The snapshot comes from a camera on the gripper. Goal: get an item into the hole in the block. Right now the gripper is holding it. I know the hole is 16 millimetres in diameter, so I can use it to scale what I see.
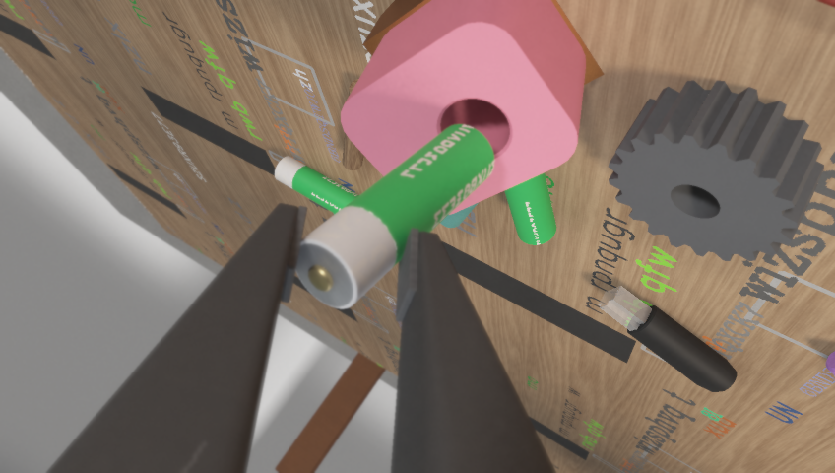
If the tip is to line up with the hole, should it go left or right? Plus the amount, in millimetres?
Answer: right, 0.1 mm

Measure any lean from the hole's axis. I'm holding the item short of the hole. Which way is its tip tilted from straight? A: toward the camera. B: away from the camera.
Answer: B

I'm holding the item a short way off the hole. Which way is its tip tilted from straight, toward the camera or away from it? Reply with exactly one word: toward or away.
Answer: away

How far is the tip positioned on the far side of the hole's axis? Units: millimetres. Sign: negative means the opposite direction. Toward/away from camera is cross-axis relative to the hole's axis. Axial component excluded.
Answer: +2.5

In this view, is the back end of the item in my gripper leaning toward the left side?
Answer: Yes

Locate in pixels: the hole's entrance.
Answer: (474, 131)

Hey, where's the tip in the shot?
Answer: (466, 153)

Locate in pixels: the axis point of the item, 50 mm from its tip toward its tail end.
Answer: (322, 276)

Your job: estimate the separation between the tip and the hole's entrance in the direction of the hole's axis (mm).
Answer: 5.4 mm

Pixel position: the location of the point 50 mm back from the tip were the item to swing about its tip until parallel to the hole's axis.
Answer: (413, 326)

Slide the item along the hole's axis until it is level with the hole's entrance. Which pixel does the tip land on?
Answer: (471, 139)
